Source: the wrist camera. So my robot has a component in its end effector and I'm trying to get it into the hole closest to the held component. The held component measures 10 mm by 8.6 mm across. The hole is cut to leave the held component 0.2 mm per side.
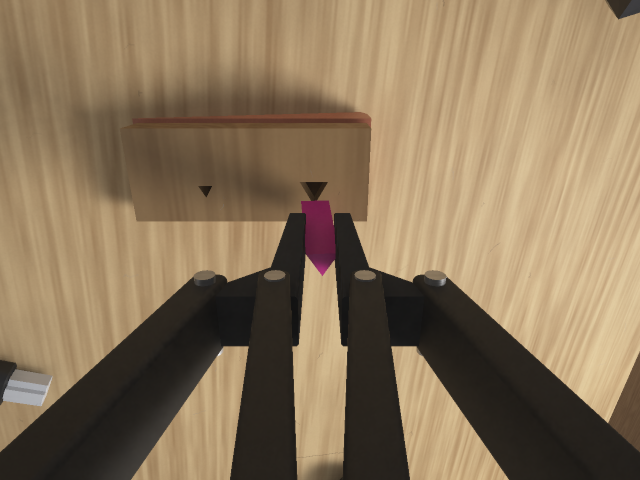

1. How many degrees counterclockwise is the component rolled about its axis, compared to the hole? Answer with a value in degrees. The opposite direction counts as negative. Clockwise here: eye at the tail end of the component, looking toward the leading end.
0
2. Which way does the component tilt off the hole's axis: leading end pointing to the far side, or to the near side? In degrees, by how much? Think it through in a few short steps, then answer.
If it were straight, the component would be seen about 18° from end-on
It's seen about 31° from end-on
Its tail end leans 31 - 18 = 13° to the far side, so its leading end points to the near side
Answer: 13° to the near side
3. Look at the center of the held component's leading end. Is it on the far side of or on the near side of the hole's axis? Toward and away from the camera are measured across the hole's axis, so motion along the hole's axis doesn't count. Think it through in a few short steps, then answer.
Leading end at (314, 207), hole at (313, 189)
Gap along the axis ≈ 6.0 mm
Pushed straight in, it lands at (315, 202)
Its miss has a component of 12.7 px to the far side
Scale that way ≈ 2.58 px/mm
Offset = 12.7 / 2.58 = 4.9 mm
Answer: far side
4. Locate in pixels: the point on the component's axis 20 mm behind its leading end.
(319, 239)
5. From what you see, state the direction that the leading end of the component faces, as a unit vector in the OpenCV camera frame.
[-0.08, -0.57, 0.82]
